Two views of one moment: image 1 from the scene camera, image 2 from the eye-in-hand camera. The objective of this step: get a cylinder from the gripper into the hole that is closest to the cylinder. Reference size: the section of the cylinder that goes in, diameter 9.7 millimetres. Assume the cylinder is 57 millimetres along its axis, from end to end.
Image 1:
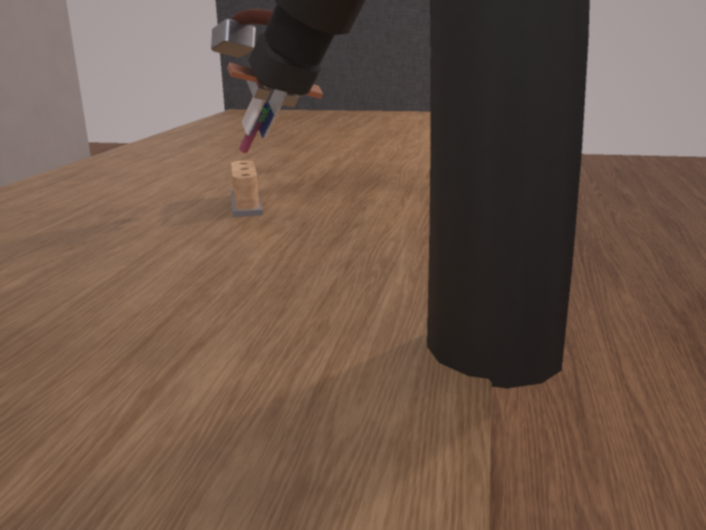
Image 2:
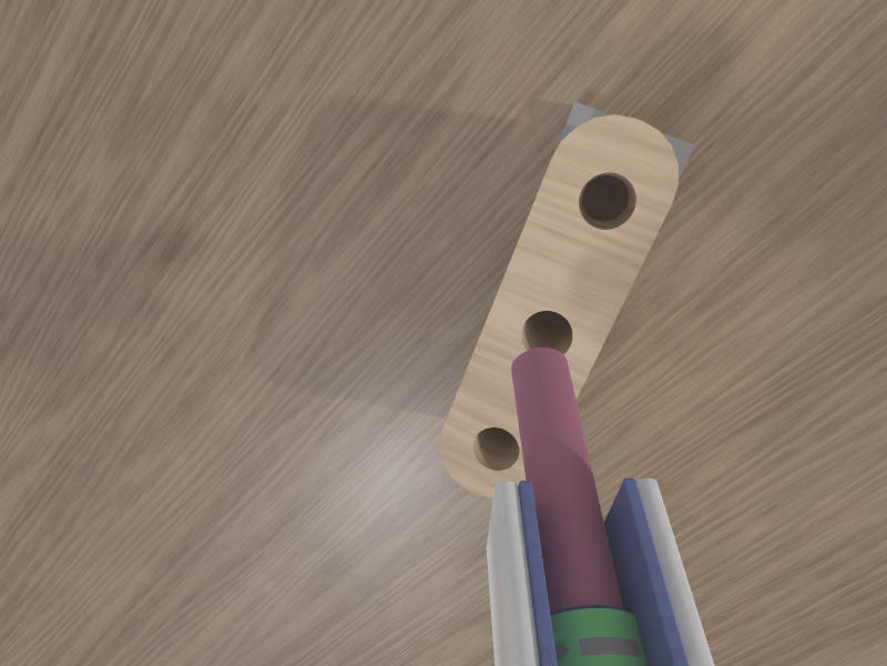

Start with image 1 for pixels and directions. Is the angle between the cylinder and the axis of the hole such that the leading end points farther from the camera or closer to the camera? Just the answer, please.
Farther
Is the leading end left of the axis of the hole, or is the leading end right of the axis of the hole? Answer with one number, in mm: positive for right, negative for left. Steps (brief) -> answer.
Leading end at [243, 150], hole at [244, 168]
Gap along the axis ≈ 18.3 mm
Pushed straight in, it lands at [244, 168]
Its miss has a component of 0.1 px left
Scale that way ≈ 0.99 px/mm
Offset = 0.1 / 0.99 = 0.1 mm
Answer: -0.1
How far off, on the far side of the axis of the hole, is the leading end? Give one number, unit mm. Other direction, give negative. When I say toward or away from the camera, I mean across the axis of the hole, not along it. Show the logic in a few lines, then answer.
Image 1: leading end at [243, 150], hole at [244, 168]
Image 2: leading end at [538, 360], hole at [546, 335]
Let g be the gap along the axis, d the offset away from image 1's camera, and s the offset to the right in image 1
s ≈ -0.1 mm
In image 1 it looks 18.0 mm out along the axis: 0.98 g + 0.21 d = 18.0
In image 2 it looks 4.6 mm out along the axis: 0.26 g - 0.96 d + 0.11 s = 4.6
Solving: g = 18.3 mm, d = 0.2 mm
Answer: +0.2
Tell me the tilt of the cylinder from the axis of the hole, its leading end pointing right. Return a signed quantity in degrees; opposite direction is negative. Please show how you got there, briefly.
Leading end at [243, 150]
50 mm back along its center line: [261, 111]
If it were straight, that would be at [239, 100]
The difference has a component of 21.3 px right
At about 1.03 px/mm, that's 21.3 / 1.03 = 20.7 mm
Its rear end leans asin(20.7 / 50) = 24° that way, so its leading end points left
Answer: -24
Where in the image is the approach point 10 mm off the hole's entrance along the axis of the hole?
[243, 159]
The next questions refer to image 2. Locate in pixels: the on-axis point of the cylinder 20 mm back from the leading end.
[556, 461]
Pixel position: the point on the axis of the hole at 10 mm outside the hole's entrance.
[542, 348]
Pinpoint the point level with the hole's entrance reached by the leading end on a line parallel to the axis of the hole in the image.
[547, 334]
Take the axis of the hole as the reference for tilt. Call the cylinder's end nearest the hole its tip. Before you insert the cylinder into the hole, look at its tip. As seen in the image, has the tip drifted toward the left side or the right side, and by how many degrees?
The left side, 21 degrees
